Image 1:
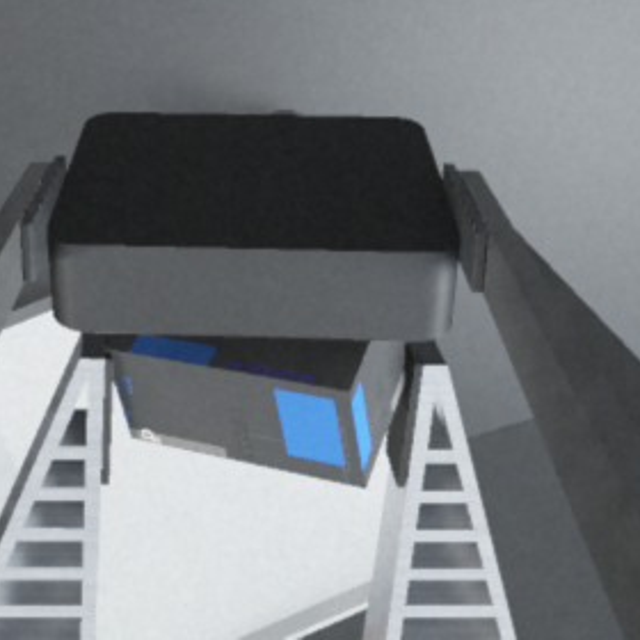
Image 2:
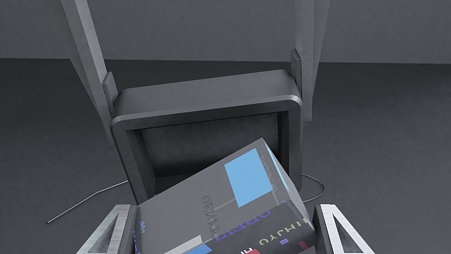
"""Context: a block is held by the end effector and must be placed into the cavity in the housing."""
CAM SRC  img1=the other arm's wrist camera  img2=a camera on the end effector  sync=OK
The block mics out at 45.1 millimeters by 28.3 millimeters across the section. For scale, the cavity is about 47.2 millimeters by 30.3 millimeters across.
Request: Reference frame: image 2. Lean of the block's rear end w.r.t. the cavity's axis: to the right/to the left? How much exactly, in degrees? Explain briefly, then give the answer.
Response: Leading end at (216, 195)
20 mm back along its center line: (233, 251)
If it were straight, that would be at (220, 249)
The difference has a component of 13.2 px to the right
At about 3.56 px/mm, that's 13.2 / 3.56 = 3.7 mm
Its rear end leans asin(3.7 / 20) = 11° that way, so its leading end points to the left
Answer: 11° right
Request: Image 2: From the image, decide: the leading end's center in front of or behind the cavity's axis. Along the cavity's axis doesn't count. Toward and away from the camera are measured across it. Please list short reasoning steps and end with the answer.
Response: Image 2: leading end at (216, 195), cavity at (213, 160)
Image 1: leading end at (250, 312), cavity at (251, 260)
Let g be the gap along the axis, d the offset away from image 2's camera, and s the offset to the right in image 2
s ≈ 0.2 mm
In image 2 it looks 11.3 mm out along the axis: 0.68 g + 0.73 d = 11.3
In image 1 it looks 8.9 mm out along the axis: 0.85 g - 0.53 d - 0.04 s = 8.9
Solving: g = 12.7 mm, d = 3.6 mm
Answer: behind
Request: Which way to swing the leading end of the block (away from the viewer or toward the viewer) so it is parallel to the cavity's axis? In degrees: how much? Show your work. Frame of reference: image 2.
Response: If it were straight, the block would be seen about 48° from end-on
It's seen about 54° from end-on
Its rear end leans 54 - 48 = 6° away from the viewer, so its leading end points toward the viewer
Answer: 6° away
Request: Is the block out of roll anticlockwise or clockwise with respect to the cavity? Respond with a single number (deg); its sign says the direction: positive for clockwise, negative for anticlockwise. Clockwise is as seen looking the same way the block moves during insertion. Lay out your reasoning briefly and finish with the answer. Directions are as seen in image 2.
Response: Across its leading end, its midline runs from (156, 227) to (279, 162)
Matched to the cavity, that would run from (146, 214) to (283, 177)
So it's rolled about 22° anticlockwise
Answer: -22
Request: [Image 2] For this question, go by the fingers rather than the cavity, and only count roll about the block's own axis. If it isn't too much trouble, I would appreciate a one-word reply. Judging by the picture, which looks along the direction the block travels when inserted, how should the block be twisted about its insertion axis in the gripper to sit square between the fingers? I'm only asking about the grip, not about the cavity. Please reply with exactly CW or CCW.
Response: CW
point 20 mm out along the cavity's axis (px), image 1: (250, 358)
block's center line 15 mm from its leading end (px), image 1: (264, 375)
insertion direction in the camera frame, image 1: [0.00, -0.92, -0.39]
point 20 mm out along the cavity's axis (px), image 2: (216, 206)
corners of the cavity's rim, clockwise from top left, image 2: (133, 134), (282, 116), (283, 183), (153, 198)
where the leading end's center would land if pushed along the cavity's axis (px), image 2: (214, 167)
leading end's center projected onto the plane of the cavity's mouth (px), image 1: (251, 249)
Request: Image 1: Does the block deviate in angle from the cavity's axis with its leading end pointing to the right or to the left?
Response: left
